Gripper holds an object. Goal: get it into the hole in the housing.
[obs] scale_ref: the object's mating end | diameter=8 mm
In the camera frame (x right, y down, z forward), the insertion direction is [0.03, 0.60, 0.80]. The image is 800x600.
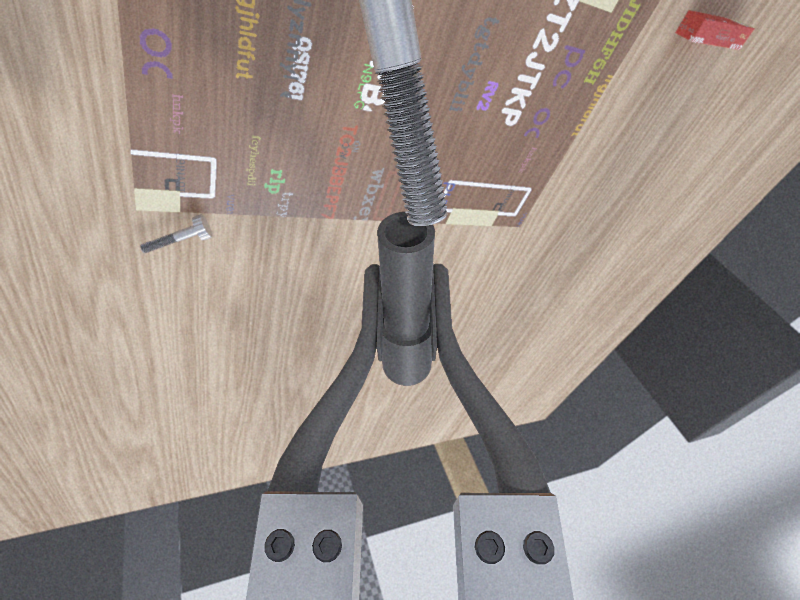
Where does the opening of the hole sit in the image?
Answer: (406,231)
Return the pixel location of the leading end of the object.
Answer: (427,217)
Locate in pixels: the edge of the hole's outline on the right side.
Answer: (427,231)
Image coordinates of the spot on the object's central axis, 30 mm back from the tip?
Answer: (393,41)
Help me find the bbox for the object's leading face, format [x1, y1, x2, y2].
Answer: [408, 209, 447, 226]
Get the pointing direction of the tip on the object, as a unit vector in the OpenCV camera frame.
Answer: [0.22, 0.83, 0.51]
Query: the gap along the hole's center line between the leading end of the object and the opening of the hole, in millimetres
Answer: 4 mm
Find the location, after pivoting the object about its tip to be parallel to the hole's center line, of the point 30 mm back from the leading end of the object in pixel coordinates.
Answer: (435,56)
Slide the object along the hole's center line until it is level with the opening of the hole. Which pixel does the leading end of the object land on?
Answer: (427,233)
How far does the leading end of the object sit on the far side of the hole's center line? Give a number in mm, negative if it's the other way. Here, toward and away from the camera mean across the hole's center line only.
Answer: -1
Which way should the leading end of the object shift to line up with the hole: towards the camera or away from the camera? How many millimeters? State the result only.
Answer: Away, 1 mm
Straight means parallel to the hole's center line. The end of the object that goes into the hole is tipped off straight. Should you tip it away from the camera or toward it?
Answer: away
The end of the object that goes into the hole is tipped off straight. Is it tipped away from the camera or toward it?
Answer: toward
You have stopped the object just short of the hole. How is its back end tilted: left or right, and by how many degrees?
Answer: Left, 12°
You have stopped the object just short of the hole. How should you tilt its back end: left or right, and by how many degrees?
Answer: Right, 12°
